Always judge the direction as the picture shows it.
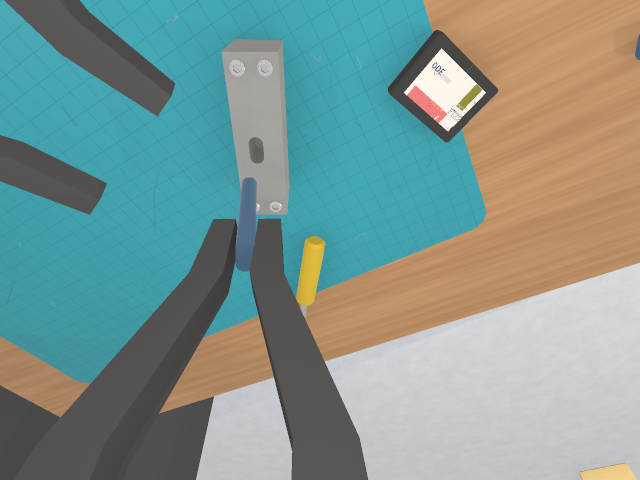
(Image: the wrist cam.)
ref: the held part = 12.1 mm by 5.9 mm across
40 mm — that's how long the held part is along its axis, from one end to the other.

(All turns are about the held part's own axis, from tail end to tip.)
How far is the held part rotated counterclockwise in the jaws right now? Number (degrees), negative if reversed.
-7
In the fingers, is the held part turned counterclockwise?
No
